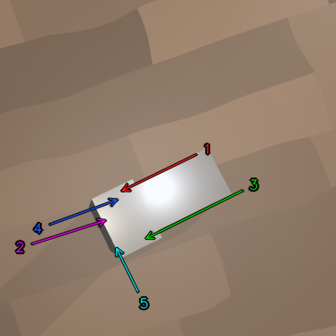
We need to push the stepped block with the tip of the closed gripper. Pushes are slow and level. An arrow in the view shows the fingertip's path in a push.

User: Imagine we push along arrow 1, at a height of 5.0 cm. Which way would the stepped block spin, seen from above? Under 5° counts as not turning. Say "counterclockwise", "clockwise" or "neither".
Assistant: counterclockwise
